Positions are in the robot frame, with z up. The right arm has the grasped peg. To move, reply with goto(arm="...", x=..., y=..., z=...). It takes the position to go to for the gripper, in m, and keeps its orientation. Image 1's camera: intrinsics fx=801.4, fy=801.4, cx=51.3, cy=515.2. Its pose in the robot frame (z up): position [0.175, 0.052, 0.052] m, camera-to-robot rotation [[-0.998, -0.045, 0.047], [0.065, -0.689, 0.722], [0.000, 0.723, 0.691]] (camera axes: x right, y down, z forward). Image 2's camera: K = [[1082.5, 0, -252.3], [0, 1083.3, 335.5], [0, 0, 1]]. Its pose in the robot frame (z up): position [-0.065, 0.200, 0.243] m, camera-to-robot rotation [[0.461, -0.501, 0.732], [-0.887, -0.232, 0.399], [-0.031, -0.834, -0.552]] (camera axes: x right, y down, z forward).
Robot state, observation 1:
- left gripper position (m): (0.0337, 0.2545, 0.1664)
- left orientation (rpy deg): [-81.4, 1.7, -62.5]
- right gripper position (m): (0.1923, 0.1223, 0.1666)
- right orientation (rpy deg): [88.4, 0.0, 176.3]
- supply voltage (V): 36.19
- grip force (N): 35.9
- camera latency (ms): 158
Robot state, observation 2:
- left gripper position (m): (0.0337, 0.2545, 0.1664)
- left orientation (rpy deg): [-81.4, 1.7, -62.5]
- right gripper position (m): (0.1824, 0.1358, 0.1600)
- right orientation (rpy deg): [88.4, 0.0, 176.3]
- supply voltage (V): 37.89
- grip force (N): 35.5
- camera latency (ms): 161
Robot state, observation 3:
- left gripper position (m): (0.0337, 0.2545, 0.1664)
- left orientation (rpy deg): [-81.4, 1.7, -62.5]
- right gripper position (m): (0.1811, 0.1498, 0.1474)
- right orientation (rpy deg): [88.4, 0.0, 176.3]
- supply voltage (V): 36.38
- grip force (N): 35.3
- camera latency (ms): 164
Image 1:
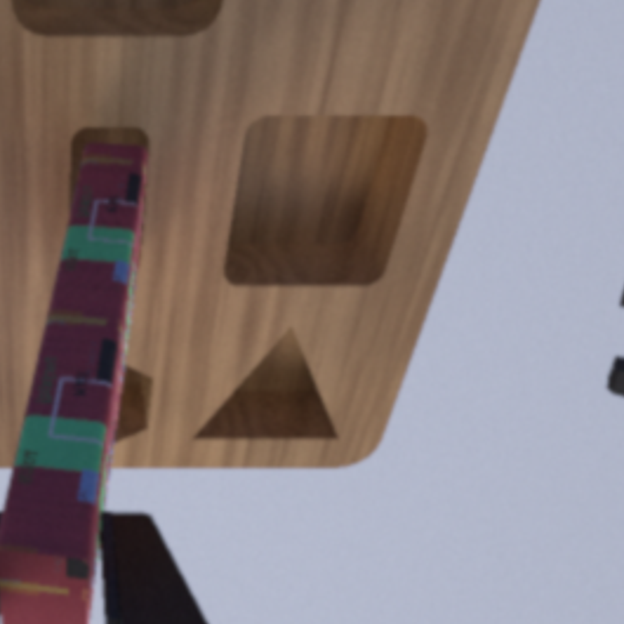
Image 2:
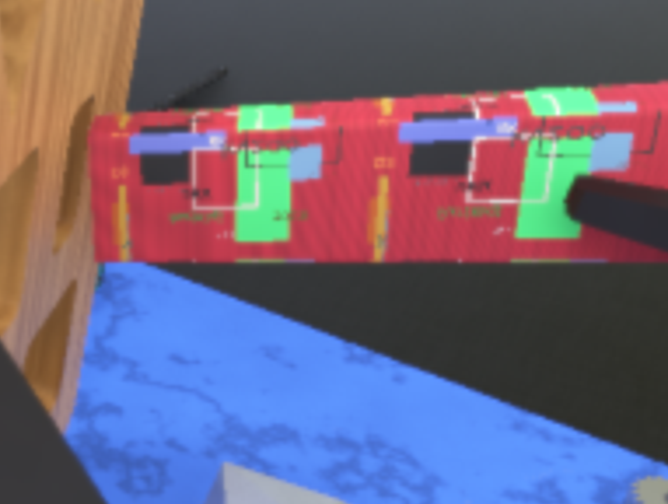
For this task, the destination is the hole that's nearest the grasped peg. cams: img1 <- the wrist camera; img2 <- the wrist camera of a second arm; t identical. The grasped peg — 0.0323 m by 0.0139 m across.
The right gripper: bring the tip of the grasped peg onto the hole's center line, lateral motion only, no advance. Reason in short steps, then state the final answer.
Now at (0.1811, 0.1498, 0.1474)
Move by (0.0010, -0.0001, 0.0017)
x: 0.1811 + 0.0010 = 0.1821
y: 0.1498 - 0.0001 = 0.1497
z: 0.1474 + 0.0017 = 0.1491
Answer: goto(arm="right", x=0.1821, y=0.1497, z=0.1491)
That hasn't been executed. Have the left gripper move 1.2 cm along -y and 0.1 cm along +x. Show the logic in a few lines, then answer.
Now at (0.0337, 0.2545, 0.1664)
Move by (0.0010, -0.0120, 0.0000)
x: 0.0337 + 0.0010 = 0.0347
y: 0.2545 - 0.0120 = 0.2425
z: 0.1664 + 0.0000 = 0.1664
Answer: goto(arm="left", x=0.0347, y=0.2425, z=0.1664)
